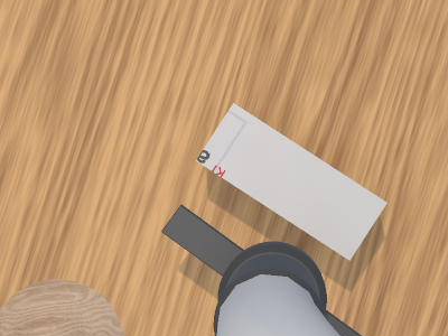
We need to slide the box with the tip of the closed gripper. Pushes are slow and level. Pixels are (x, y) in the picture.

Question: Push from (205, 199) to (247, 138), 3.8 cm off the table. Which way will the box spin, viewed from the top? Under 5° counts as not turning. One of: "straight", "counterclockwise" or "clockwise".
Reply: clockwise
